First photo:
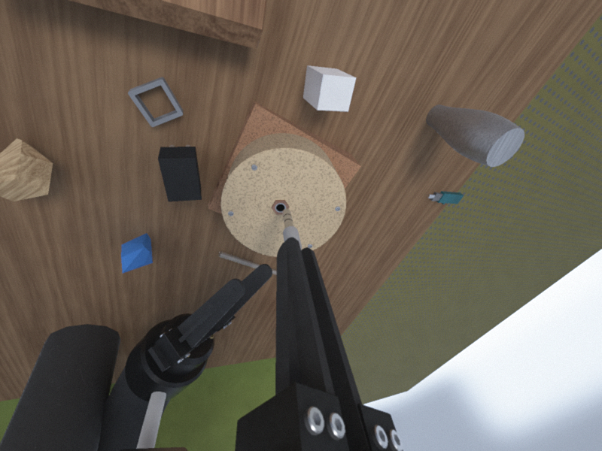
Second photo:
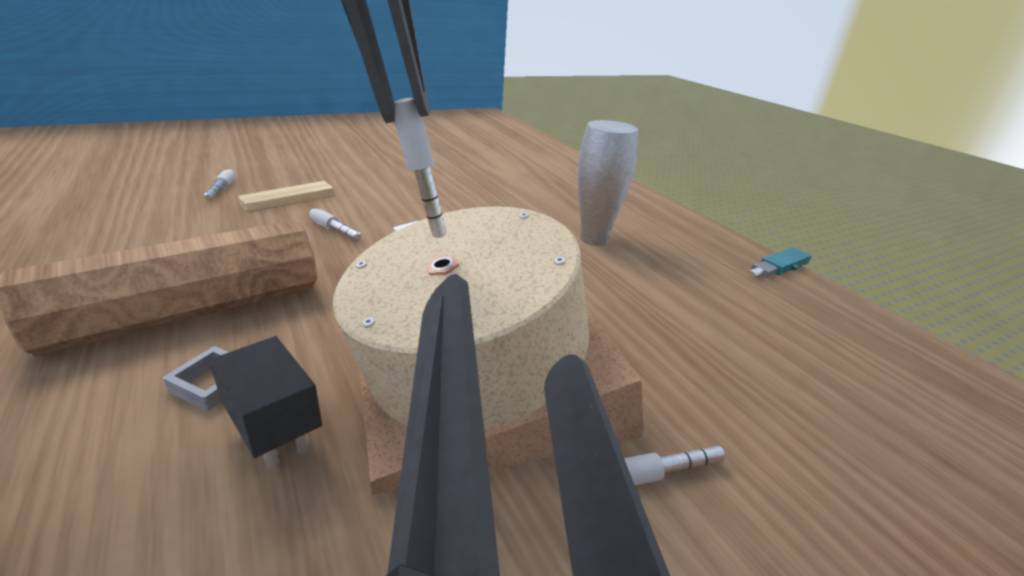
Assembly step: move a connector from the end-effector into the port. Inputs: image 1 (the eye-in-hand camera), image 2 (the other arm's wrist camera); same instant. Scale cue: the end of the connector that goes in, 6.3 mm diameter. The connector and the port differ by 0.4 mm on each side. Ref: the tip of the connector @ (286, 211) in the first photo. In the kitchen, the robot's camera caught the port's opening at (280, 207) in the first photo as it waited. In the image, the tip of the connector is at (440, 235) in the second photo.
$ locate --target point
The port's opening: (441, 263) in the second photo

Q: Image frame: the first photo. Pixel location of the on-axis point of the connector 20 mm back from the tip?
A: (289, 225)

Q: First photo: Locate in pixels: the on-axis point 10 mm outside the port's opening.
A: (280, 214)

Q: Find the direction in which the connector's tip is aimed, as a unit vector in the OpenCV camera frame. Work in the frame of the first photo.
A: [-0.14, -0.52, 0.84]

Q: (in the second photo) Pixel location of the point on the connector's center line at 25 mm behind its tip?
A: (424, 177)

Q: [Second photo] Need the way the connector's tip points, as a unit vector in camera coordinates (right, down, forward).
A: [0.16, 0.84, 0.51]

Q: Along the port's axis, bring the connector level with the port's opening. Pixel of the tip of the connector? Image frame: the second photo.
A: (446, 256)

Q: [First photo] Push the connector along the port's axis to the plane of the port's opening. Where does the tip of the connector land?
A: (285, 205)

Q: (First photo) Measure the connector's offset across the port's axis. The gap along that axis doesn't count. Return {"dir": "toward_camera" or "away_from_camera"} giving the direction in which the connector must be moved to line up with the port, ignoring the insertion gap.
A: {"dir": "away_from_camera"}

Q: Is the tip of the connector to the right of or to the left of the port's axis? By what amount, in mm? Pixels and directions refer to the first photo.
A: Right, 4.4 mm

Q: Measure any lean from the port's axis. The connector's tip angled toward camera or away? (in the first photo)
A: away

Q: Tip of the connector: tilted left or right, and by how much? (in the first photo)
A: Left by 3°
